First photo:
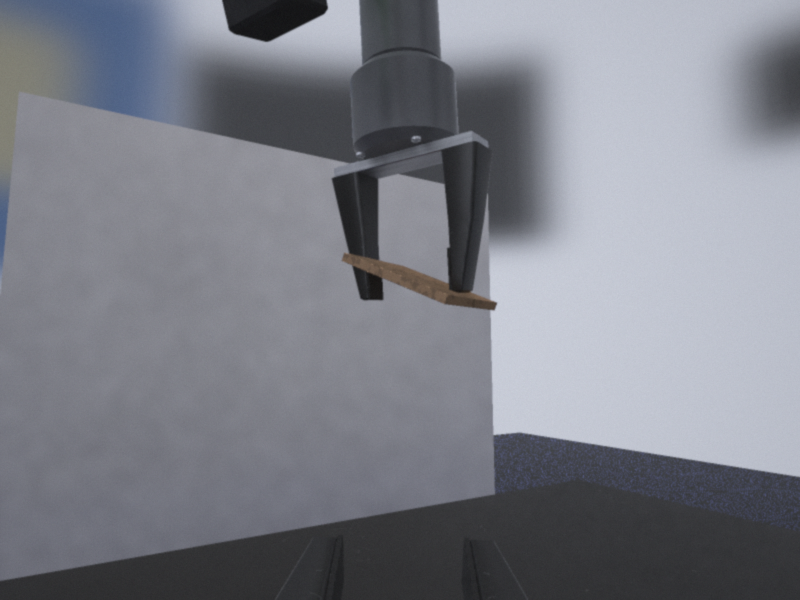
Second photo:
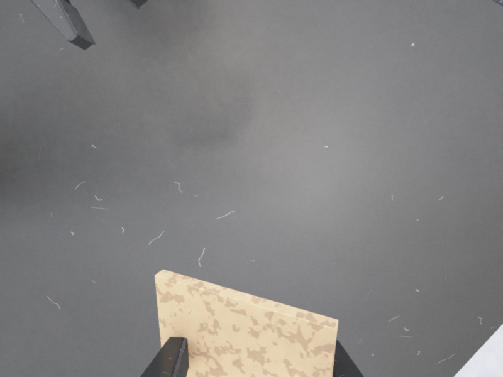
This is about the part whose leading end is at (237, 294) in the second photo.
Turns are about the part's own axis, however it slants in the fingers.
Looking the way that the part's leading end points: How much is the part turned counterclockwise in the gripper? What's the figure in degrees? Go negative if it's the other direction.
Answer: +24
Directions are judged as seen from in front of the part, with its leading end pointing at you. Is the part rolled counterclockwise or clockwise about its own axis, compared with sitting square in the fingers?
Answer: Clockwise
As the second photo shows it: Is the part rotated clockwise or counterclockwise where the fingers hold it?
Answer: Clockwise
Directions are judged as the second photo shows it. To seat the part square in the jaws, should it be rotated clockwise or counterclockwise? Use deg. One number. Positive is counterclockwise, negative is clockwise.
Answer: +24
